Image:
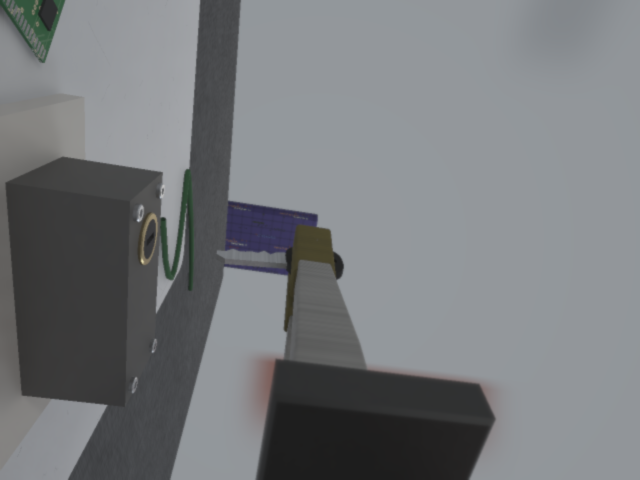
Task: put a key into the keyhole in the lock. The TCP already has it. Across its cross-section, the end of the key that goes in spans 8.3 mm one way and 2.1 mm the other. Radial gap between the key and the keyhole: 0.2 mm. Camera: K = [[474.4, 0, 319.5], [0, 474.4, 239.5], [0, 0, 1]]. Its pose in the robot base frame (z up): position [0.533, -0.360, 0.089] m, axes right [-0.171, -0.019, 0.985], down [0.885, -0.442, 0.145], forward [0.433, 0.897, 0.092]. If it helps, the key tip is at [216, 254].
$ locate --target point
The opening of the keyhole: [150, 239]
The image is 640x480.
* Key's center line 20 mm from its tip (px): [274, 259]
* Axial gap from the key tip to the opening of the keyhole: 24.0 mm
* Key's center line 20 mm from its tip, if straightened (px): [274, 263]
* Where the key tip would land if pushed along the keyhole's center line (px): [145, 244]

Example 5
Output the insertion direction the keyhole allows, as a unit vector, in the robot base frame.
[0.00, 0.00, -1.00]

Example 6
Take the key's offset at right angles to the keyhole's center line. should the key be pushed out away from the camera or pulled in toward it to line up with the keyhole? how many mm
pushed out away from the camera, 4.6 mm

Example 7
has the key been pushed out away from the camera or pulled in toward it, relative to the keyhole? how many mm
pulled in toward the camera, 4.6 mm

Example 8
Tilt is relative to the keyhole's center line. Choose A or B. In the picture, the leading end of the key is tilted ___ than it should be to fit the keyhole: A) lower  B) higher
A

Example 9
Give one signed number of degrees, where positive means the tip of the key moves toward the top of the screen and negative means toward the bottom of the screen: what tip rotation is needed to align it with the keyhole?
3

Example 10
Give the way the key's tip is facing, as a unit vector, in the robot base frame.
[0.01, -0.10, -0.99]
